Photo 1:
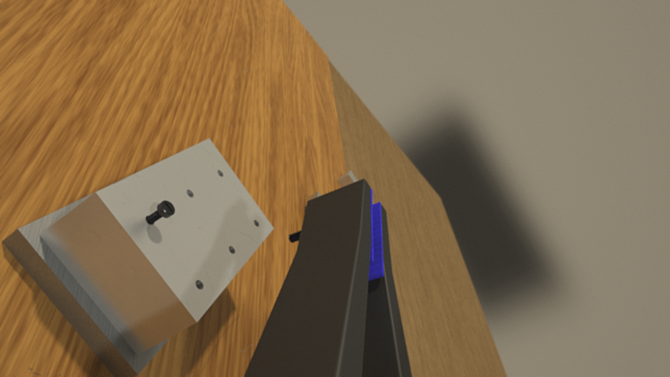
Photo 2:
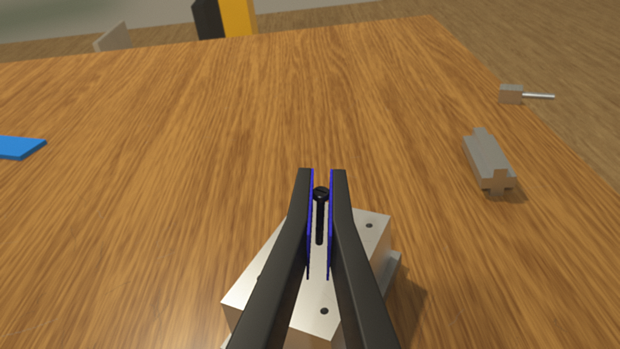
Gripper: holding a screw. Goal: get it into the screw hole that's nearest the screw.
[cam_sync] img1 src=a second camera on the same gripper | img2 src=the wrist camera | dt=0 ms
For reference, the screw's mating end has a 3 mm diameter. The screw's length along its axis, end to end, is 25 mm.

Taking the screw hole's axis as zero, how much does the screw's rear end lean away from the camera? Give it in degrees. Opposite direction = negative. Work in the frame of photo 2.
-6

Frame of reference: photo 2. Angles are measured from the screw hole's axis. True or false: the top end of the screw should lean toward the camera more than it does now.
False

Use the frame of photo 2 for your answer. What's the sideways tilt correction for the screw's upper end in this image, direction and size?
Left, 6°

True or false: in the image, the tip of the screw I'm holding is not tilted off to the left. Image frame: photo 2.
False

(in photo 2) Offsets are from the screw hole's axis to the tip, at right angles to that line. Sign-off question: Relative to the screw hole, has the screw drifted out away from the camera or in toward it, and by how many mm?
In toward the camera, 1.6 mm

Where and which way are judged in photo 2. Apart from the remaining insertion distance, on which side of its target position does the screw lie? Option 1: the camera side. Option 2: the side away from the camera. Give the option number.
1

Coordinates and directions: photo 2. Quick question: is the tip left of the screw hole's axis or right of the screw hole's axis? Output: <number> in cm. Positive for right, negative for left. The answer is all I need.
+0.13

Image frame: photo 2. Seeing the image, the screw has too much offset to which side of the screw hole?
The right
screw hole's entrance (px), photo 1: x=199, y=284
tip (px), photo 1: x=290, y=238
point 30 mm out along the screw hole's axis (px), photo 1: x=264, y=247
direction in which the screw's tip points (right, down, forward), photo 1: [-0.87, 0.35, 0.34]
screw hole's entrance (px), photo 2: x=324, y=311
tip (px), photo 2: x=319, y=242
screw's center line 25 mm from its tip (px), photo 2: x=321, y=191
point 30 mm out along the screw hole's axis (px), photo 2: x=317, y=260
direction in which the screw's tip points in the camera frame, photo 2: [-0.02, 0.77, 0.64]
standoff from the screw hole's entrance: 4.02 cm
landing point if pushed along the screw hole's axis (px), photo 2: x=328, y=313
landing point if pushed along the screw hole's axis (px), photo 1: x=201, y=290
